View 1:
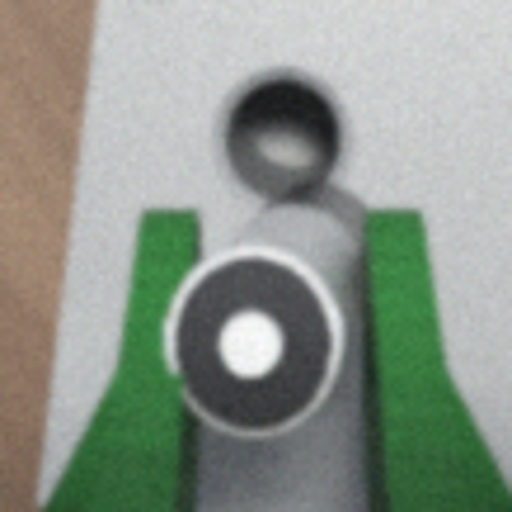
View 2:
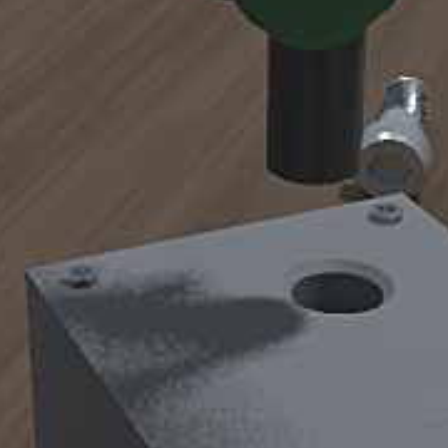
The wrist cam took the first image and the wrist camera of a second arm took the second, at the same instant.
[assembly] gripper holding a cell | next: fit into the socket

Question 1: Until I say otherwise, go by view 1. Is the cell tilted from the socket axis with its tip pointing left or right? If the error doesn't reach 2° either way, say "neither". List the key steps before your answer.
Tip at (317, 247)
30 mm back along its center line: (278, 304)
If it were straight, that would be at (304, 320)
The difference has a component of 25.8 px left
At about 15.09 px/mm, that's 25.8 / 15.09 = 1.7 mm
Its back end leans asin(1.7 / 30) = 3° that way, so its tip points right
Final answer: right

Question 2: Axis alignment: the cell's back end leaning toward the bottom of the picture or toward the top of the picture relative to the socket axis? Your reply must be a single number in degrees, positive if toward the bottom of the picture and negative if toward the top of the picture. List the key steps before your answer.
Tip at (317, 247)
30 mm back along its center line: (278, 304)
If it were straight, that would be at (304, 320)
The difference has a component of 15.9 px toward the top of the picture
At about 16.37 px/mm, that's 15.9 / 16.37 = 1.0 mm
Its back end leans asin(1.0 / 30) = 2° that way, so its tip points toward the bottom of the picture
Final answer: -2

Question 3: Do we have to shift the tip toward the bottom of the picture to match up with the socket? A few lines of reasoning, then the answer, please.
Tip at (317, 247), socket at (282, 141)
Gap along the axis ≈ 18.5 mm
Pushed straight in, it lands at (323, 215)
Its miss has a component of 73.8 px toward the bottom of the picture
Scale that way ≈ 11.39 px/mm
Offset = 73.8 / 11.39 = 6.5 mm
Final answer: no
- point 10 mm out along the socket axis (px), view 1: (277, 152)
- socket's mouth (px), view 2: (337, 285)
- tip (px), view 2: (313, 169)
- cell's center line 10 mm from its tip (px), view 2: (315, 83)
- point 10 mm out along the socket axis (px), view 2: (340, 211)
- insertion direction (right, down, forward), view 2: [0.04, 0.88, 0.47]
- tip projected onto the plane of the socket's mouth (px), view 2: (308, 313)

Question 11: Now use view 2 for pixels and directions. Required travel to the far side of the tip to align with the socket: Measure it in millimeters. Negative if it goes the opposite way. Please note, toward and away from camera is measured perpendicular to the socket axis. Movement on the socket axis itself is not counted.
6.8

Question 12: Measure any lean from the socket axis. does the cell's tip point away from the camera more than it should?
no

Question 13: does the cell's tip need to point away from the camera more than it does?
yes
